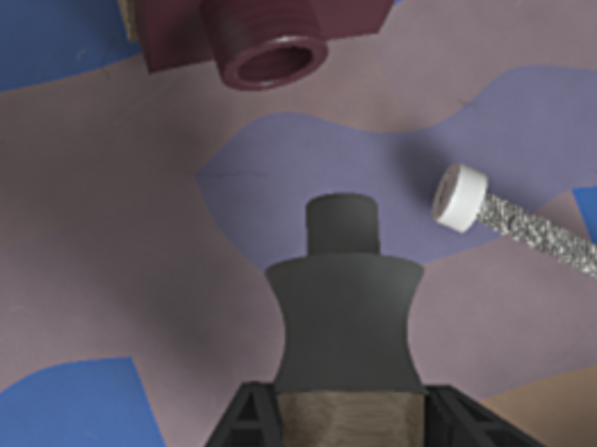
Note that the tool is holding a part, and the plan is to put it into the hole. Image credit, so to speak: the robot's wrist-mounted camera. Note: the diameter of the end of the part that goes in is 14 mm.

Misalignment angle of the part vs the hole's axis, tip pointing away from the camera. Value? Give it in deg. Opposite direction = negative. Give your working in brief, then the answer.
If it were straight, the part would be seen about 76° from end-on
It's seen about 72° from end-on
Its rear end leans 76 - 72 = 4° towards the camera, so its tip points away from the camera
Final answer: +4

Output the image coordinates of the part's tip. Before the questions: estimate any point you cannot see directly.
(341, 203)

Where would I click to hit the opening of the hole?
(275, 66)

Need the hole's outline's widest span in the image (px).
78 px

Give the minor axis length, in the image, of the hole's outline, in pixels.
32 px

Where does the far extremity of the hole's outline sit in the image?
(281, 81)

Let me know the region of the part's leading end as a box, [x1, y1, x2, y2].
[306, 192, 375, 214]

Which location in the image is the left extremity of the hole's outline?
(238, 78)

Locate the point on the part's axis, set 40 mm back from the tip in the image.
(347, 412)

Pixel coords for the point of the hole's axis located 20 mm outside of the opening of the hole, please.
(304, 154)

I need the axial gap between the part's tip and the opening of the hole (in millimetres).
31.8 mm

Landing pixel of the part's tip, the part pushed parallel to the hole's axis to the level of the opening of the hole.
(294, 59)

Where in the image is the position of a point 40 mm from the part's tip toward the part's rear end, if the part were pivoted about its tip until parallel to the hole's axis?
(397, 407)

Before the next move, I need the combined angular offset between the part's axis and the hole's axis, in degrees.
14°
